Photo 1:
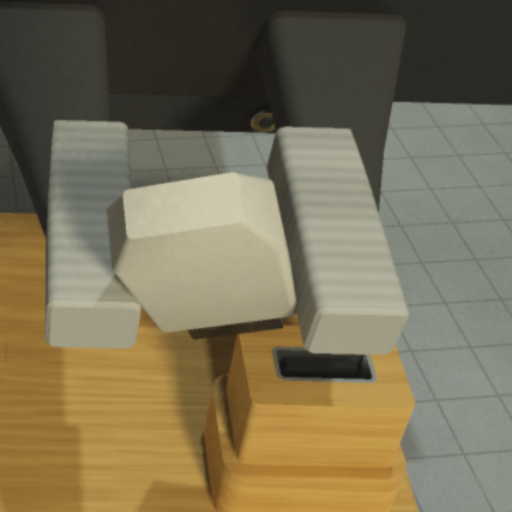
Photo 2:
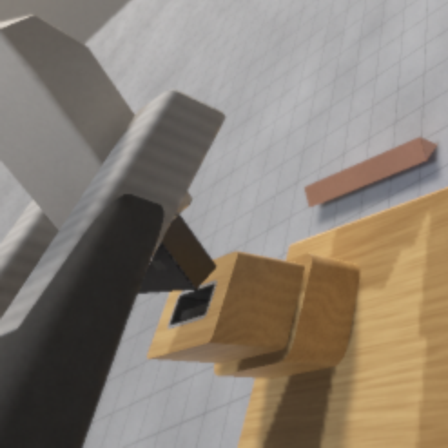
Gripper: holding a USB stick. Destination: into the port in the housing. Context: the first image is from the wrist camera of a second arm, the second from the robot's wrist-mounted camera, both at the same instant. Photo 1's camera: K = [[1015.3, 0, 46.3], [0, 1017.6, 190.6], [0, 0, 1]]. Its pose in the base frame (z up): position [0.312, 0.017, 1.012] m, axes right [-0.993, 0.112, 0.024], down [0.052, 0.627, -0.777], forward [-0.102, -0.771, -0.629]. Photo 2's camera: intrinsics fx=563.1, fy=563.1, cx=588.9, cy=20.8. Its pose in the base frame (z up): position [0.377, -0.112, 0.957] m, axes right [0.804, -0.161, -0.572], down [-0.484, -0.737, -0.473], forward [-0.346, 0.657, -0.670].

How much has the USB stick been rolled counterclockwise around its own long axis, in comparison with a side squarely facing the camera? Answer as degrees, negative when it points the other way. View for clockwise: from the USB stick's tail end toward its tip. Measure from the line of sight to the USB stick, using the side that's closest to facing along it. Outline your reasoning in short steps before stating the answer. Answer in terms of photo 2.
Across its tip, its midline runs from [166, 293] to [189, 269]
Square to the camera, that would run from [162, 292] to [193, 270]
So it's rolled about 30° counterclockwise
So: +30
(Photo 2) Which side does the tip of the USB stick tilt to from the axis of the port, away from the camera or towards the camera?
Away
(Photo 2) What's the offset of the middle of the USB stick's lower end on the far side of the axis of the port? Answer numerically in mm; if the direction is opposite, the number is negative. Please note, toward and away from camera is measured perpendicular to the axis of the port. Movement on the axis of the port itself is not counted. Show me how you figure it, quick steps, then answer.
Photo 2: tip at [178, 280], port at [192, 304]
Photo 1: tip at [235, 317], port at [323, 364]
Let g be the gap along the axis, d the offset away from photo 2's camera, and s the offset downward in photo 2
s ≈ -3.1 mm
In photo 2 it looks 3.2 mm out along the axis: 0.92 g + 0.38 d = 3.2
In photo 1 it looks -12.3 mm across the axis (right is positive): 0.98 d - 0.18 s = -12.3
Solving: g = 8.9 mm, d = -13.1 mm
So: -13.1
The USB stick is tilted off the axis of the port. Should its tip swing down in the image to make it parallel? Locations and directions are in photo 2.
No
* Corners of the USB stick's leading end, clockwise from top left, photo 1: [188, 307], [278, 295], [283, 328], [192, 340]
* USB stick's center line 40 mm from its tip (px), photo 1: [190, 222]
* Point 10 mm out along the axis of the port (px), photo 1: [338, 313]
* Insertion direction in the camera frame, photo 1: [-0.02, 0.78, 0.63]
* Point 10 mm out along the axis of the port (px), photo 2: [129, 296]
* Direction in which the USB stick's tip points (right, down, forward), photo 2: [0.26, 0.89, 0.38]
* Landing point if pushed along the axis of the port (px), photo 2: [234, 289]
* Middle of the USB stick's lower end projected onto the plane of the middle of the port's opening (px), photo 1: [226, 363]
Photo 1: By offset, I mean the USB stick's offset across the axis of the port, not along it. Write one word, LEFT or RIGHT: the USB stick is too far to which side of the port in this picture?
LEFT
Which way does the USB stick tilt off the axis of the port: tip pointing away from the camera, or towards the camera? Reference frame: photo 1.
Away
